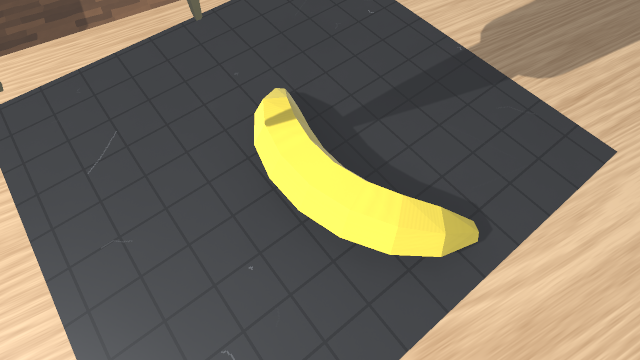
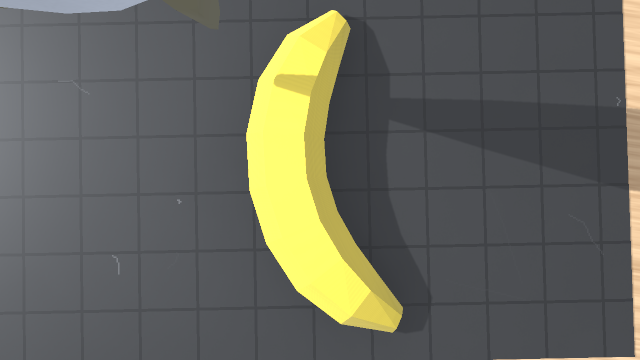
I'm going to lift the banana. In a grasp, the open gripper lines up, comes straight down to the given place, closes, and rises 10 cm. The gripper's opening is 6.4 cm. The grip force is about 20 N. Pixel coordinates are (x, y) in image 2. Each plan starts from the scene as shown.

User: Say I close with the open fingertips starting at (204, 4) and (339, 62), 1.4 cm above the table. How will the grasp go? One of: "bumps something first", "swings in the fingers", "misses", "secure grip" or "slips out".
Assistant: slips out

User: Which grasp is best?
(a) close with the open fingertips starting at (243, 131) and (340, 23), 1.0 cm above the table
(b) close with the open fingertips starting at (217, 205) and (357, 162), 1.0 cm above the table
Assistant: (b)

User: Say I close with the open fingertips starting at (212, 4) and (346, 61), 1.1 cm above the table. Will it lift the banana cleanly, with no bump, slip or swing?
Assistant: No.

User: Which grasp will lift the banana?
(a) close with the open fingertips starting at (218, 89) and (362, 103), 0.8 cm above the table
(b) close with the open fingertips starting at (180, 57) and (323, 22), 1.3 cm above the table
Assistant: (a)

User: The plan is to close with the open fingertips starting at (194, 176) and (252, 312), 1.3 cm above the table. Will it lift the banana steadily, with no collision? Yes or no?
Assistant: No

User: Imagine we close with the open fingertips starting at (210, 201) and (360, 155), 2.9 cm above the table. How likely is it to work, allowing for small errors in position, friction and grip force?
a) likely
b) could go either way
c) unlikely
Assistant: b
